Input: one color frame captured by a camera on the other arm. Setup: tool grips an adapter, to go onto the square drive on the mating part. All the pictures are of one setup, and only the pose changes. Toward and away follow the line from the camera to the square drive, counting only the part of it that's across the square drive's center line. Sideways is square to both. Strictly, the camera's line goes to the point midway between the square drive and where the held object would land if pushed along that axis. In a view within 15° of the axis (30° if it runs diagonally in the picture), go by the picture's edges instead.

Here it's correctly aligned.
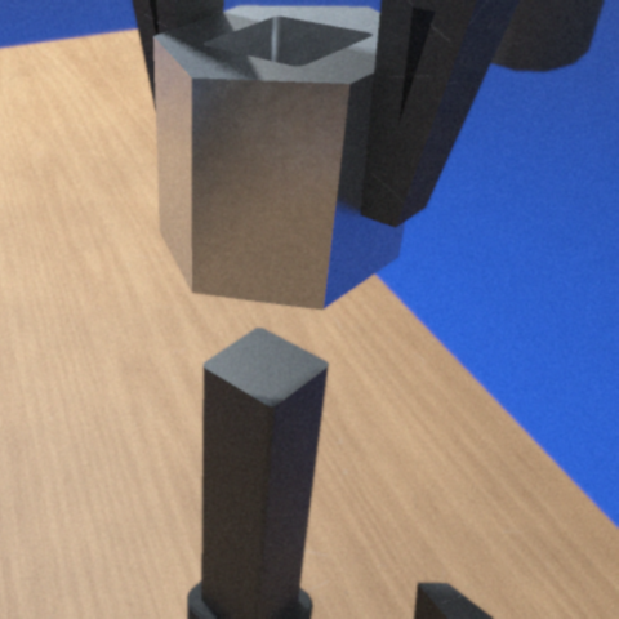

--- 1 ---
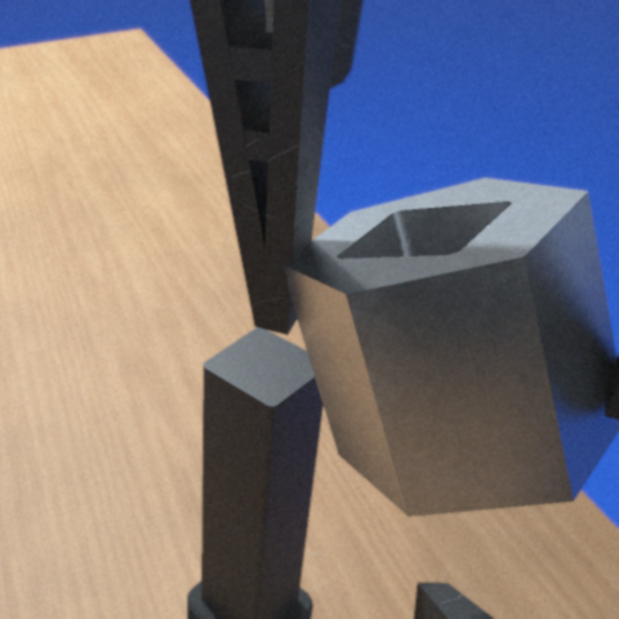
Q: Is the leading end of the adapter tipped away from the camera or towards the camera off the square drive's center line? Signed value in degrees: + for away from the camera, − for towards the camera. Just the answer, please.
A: -10

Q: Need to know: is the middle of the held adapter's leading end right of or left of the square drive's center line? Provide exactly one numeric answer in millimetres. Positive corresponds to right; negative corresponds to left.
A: 25.4

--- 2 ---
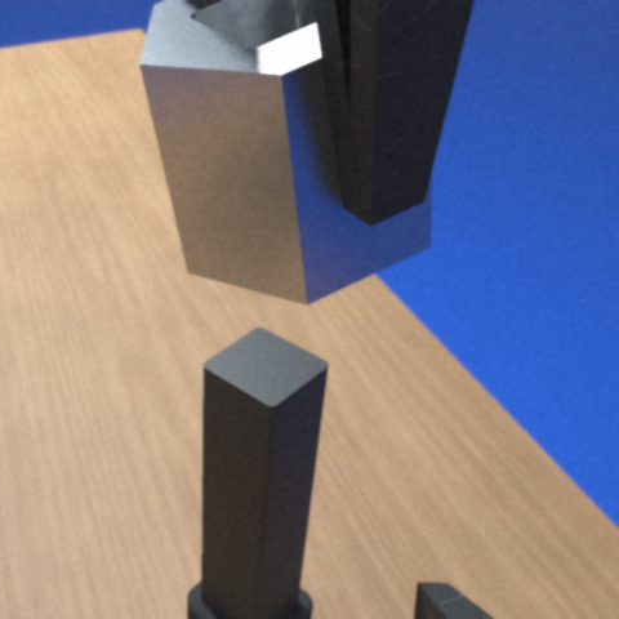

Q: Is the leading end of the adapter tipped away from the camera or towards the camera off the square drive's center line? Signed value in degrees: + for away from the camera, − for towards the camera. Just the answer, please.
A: 7

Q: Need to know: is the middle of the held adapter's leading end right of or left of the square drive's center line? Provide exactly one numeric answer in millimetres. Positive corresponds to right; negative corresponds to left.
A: 3.1

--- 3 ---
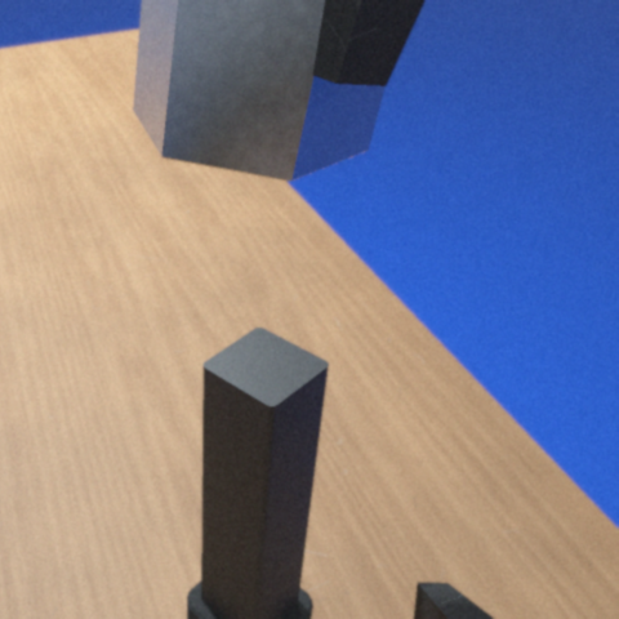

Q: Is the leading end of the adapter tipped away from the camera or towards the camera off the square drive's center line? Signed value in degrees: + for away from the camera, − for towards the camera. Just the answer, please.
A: -2

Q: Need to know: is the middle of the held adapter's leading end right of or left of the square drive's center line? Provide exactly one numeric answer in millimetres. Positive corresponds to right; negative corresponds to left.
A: -4.1

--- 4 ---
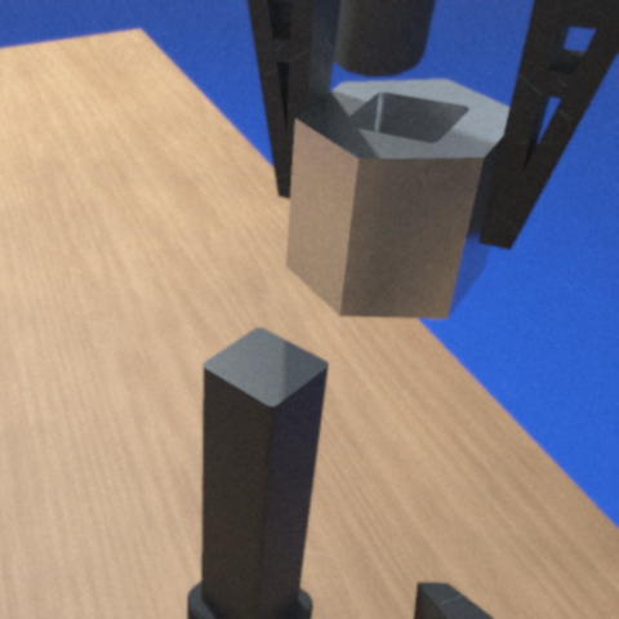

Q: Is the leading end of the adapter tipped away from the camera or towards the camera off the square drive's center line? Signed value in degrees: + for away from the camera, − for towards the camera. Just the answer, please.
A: 2

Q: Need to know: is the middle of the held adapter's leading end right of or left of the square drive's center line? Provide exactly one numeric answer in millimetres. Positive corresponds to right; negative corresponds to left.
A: 14.8

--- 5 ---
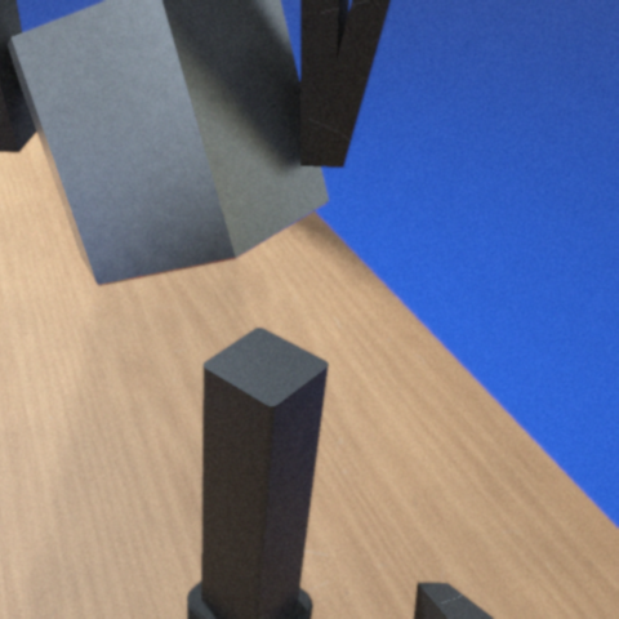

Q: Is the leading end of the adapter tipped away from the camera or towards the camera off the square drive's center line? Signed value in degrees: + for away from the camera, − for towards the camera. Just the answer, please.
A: -14

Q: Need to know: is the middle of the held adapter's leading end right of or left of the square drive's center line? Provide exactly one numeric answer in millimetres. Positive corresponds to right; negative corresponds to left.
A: -9.0

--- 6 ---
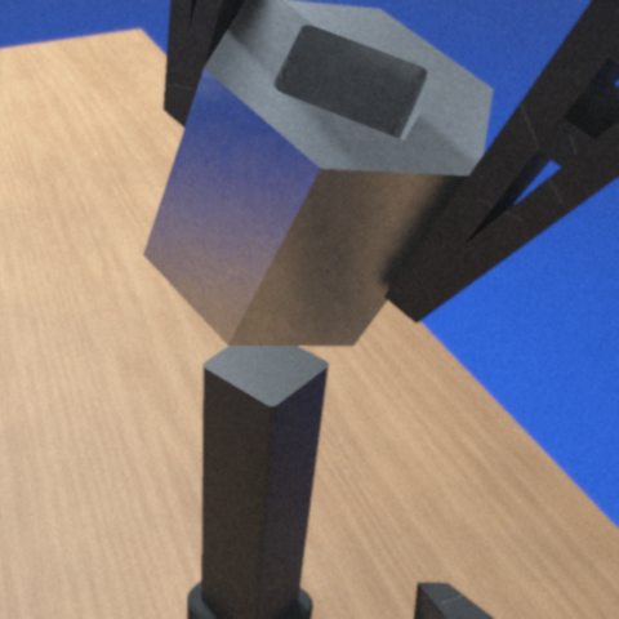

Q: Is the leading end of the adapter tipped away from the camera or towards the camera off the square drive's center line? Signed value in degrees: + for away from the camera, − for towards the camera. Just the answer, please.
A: 14

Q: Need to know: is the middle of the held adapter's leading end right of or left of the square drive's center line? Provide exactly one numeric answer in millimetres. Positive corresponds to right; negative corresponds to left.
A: -1.2

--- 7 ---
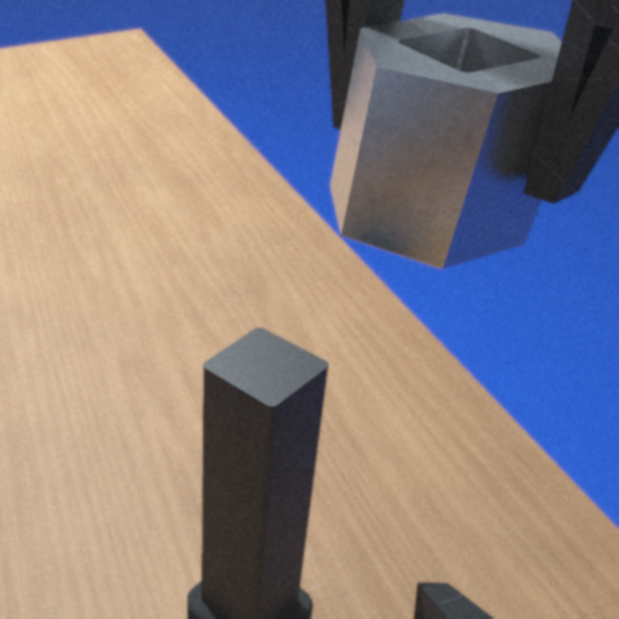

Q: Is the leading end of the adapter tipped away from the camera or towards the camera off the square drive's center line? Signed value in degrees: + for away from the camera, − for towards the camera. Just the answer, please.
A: 2

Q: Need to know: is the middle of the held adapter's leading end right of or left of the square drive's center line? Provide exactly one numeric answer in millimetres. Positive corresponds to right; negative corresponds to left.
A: 18.6
